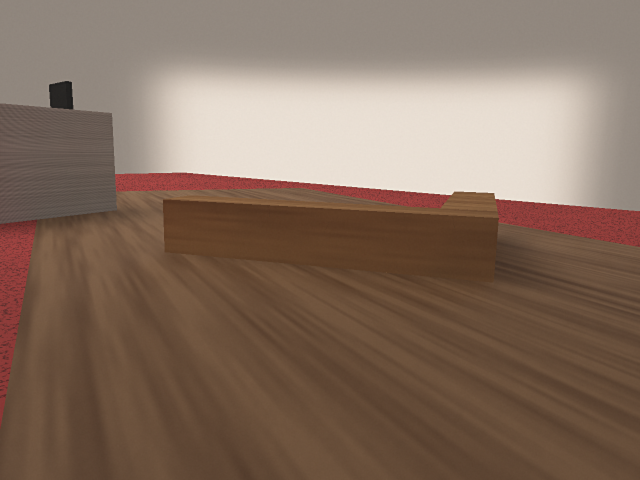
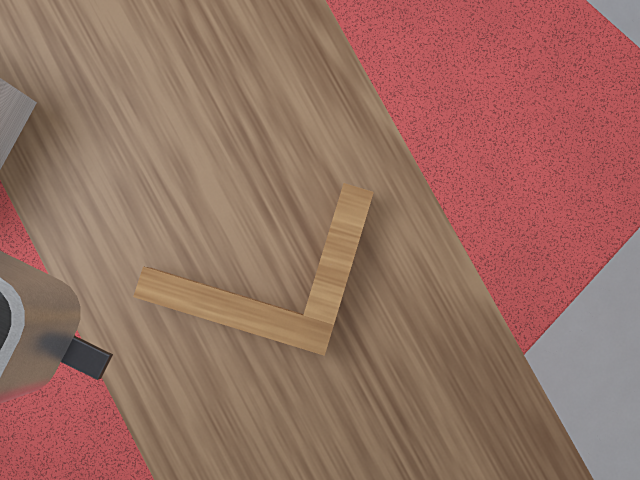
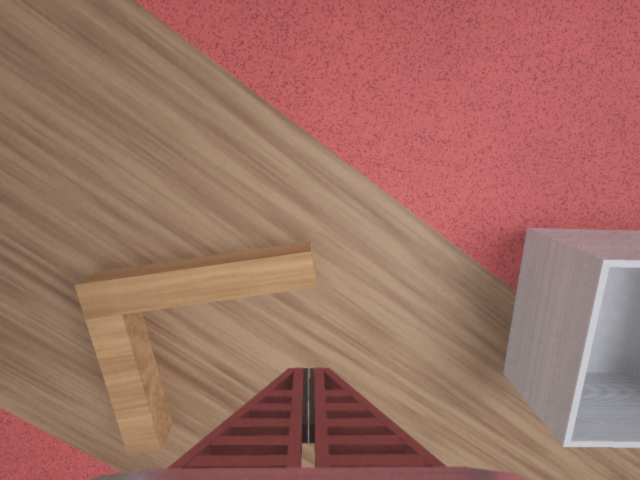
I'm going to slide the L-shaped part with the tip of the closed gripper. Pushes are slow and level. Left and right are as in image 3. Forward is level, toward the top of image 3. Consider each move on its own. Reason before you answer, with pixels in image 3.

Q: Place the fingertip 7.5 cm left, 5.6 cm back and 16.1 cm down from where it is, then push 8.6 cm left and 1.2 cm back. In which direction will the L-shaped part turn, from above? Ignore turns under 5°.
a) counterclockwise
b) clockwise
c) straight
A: Center of mass: (172, 320)
Path: (197, 313) to (70, 331)
Looking along the push, its line passes 0.1 cm right of the center of mass.
That leaves almost no lever to turn it.
Answer: c

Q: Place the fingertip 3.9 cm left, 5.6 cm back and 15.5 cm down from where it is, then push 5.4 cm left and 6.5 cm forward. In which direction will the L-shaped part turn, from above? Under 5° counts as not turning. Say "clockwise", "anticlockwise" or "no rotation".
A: Center of mass: (172, 320)
Path: (251, 315) to (158, 218)
Looking along the push, its line passes 4.3 cm right of the center of mass.
Pushing on the right turns it counterclockwise.
Answer: anticlockwise
